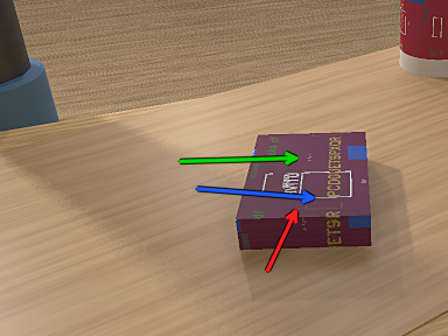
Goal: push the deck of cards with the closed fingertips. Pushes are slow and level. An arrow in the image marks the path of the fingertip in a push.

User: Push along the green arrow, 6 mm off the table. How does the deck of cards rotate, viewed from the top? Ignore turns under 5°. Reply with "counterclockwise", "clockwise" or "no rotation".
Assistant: clockwise
